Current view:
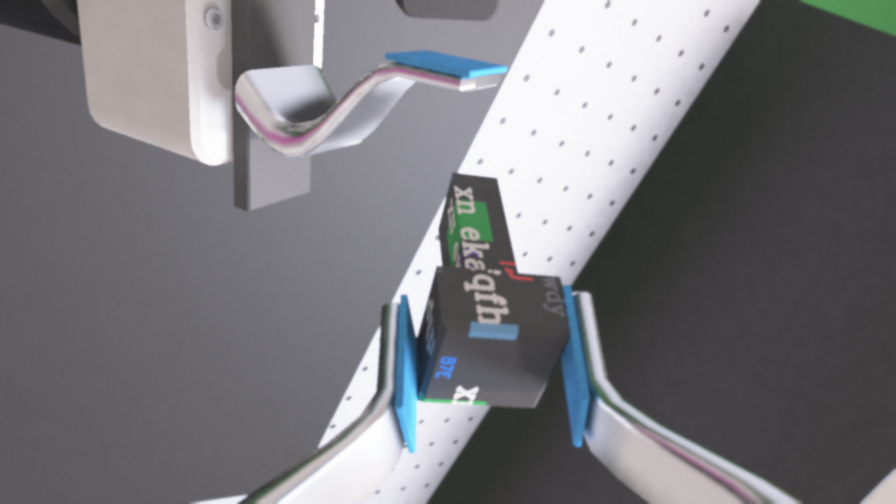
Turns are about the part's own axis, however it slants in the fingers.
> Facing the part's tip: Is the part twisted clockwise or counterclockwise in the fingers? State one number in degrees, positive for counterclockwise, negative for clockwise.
16
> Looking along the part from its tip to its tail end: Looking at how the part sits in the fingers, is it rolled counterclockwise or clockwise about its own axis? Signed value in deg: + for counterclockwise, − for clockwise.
16
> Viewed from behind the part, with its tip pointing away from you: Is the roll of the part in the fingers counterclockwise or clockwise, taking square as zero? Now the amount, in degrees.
clockwise, 16 deg
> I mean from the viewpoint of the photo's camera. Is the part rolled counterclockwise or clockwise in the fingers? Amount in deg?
clockwise, 16 deg
